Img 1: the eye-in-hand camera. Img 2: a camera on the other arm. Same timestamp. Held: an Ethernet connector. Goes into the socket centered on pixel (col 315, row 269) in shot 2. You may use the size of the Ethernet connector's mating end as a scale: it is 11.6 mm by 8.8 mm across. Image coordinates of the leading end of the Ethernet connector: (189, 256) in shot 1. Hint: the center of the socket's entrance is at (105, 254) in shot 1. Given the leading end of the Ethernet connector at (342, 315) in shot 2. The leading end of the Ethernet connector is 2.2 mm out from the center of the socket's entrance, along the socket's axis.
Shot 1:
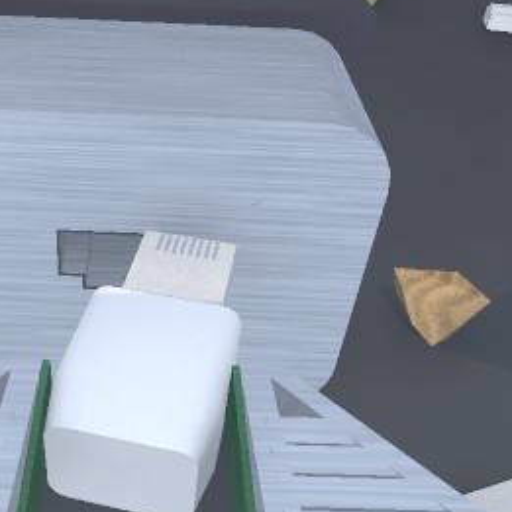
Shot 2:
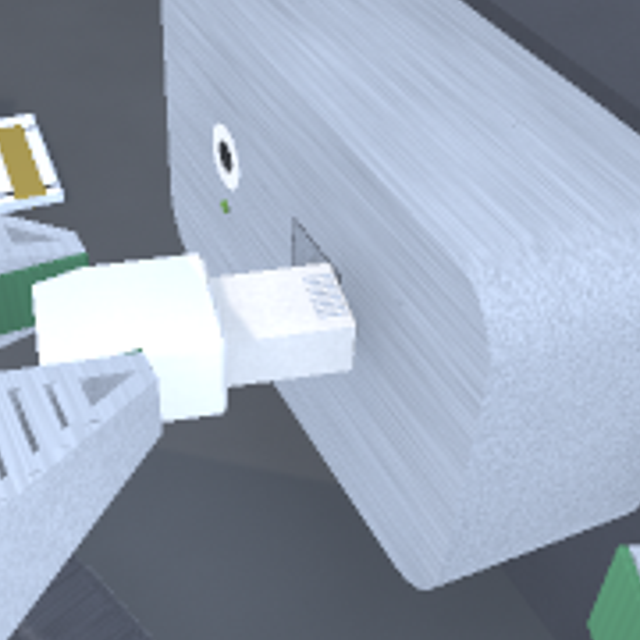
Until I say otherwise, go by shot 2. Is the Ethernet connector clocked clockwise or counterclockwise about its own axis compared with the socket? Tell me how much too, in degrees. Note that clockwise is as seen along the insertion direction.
Counterclockwise, 1 degree
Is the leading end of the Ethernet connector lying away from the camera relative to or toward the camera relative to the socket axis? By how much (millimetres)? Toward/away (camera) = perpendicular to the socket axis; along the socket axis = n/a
Toward, 9.4 mm
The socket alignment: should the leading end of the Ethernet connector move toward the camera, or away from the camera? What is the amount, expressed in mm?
Away, 9.4 mm
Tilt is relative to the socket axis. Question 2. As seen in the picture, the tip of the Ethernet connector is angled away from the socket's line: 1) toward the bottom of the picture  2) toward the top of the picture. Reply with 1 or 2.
1
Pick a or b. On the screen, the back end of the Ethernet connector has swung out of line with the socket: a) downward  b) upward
b
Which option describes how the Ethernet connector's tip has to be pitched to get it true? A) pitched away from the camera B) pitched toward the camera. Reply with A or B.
A
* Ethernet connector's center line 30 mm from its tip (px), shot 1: (131, 436)
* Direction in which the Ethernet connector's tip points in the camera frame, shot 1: [0.24, -0.61, 0.75]
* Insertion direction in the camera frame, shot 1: [0.02, -0.64, 0.77]
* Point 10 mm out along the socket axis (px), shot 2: (241, 290)
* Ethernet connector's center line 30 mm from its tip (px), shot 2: (83, 349)
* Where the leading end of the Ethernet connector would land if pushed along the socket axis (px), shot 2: (358, 310)
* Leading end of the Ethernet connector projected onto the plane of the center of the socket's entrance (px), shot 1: (189, 246)
